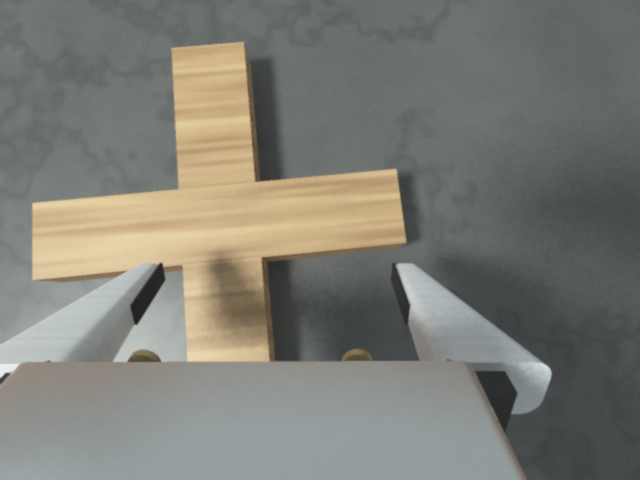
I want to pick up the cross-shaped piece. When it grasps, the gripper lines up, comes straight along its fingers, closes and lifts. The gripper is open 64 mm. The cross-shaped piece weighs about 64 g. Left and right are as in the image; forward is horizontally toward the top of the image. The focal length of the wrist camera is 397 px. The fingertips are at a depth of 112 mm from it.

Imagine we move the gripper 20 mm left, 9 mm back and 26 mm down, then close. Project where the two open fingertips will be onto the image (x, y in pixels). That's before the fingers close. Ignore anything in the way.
(132, 302) and (320, 302)

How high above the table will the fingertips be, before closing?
15 mm

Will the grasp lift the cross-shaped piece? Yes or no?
Yes
